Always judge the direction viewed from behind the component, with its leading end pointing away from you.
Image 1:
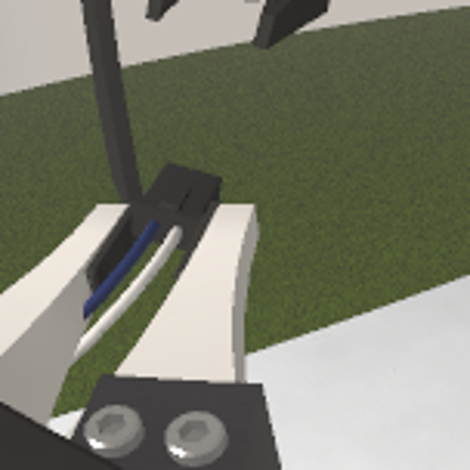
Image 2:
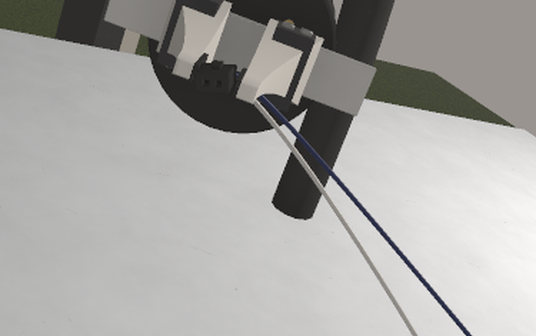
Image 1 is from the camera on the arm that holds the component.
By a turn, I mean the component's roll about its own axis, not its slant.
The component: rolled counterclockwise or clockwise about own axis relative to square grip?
Clockwise
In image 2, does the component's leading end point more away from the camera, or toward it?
Toward
